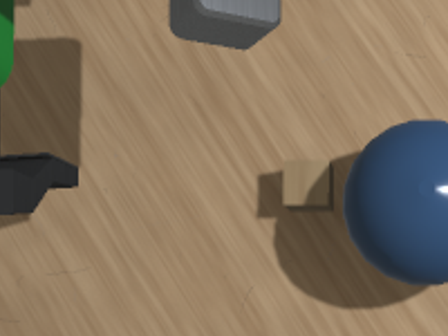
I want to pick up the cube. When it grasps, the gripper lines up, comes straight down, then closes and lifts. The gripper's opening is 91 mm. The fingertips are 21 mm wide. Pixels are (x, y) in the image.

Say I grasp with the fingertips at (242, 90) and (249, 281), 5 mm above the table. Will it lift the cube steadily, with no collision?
No.
